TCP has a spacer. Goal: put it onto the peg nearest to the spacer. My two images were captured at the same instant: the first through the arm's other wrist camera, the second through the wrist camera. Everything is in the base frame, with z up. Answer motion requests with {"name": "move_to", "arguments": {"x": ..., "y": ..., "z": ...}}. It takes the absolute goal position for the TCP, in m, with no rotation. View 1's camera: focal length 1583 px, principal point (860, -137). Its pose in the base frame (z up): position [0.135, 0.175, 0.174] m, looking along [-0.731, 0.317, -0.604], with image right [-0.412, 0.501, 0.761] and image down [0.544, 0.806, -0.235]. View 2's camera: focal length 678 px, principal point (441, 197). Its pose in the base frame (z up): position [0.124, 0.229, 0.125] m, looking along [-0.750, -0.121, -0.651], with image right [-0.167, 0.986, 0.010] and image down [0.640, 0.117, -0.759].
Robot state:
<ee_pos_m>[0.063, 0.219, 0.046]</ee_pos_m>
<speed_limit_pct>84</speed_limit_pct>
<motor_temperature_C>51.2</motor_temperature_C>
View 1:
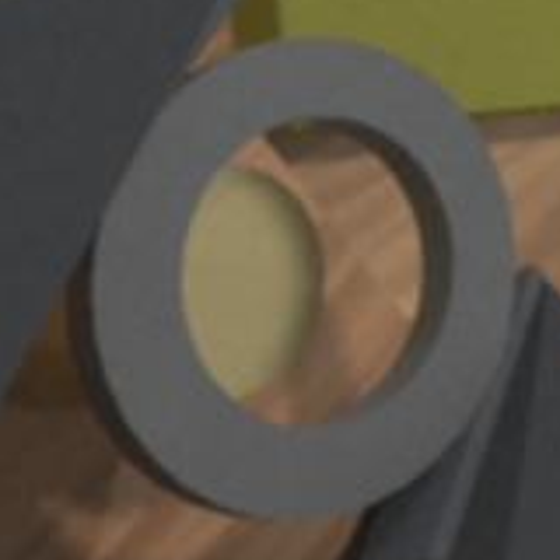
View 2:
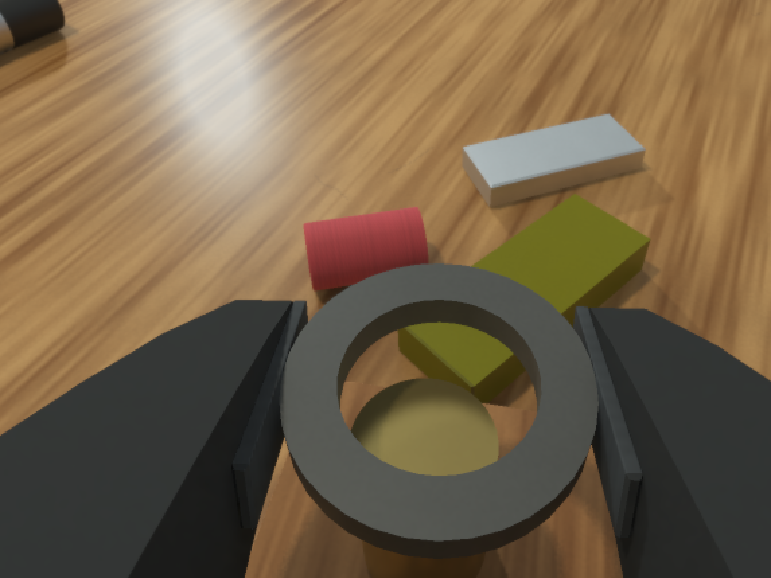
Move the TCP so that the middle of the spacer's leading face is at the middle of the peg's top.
{"name": "move_to", "arguments": {"x": 0.065, "y": 0.217, "z": 0.038}}
